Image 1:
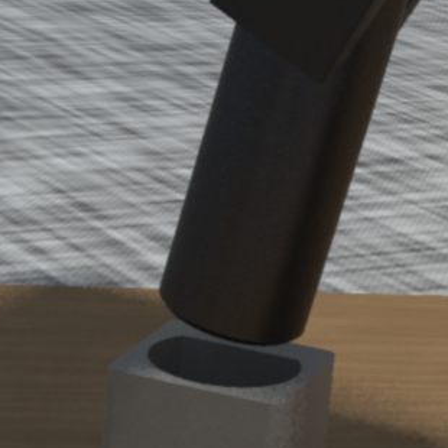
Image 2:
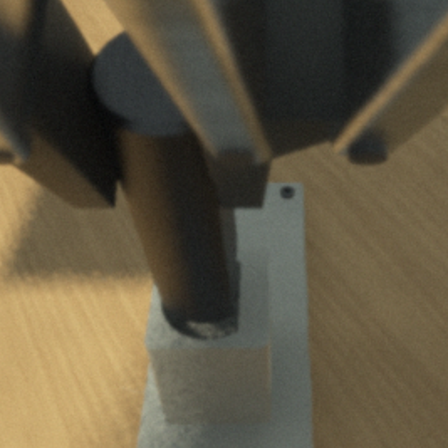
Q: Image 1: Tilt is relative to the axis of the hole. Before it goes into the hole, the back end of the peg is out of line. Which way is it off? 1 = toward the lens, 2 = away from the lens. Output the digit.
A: 1
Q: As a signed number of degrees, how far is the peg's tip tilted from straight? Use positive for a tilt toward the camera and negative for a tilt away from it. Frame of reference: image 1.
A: -3°
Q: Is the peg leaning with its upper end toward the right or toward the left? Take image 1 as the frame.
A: Its upper end is leaning toward the right.
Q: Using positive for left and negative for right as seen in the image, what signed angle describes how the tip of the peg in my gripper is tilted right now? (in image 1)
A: 10°
